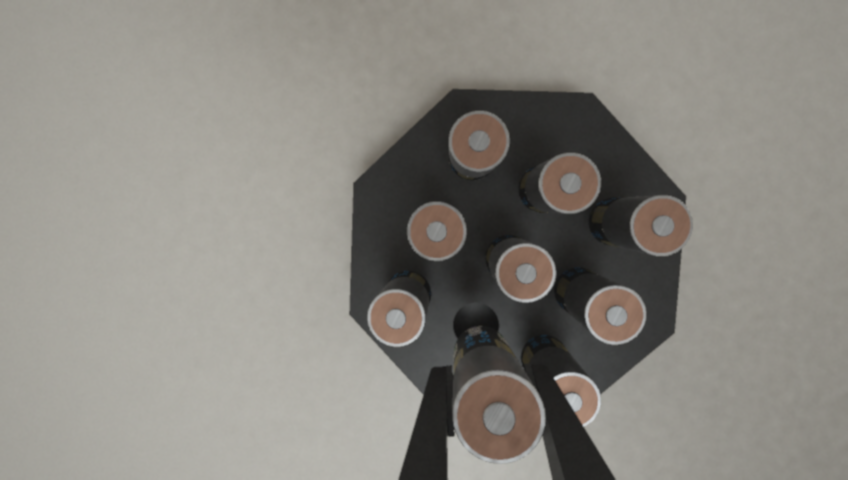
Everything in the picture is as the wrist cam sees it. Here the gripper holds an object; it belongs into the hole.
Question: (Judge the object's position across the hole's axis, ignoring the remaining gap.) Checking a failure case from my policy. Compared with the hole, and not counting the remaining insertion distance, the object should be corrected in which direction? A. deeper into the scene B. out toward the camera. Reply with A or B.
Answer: B
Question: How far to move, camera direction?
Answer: 1.0 mm toward the camera.
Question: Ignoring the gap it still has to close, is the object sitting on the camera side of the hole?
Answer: No
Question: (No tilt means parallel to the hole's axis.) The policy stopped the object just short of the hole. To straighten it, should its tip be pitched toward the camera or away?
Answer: Its tip should be pitched toward the camera.
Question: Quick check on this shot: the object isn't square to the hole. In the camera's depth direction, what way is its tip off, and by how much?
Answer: Away from the camera, 6.5°
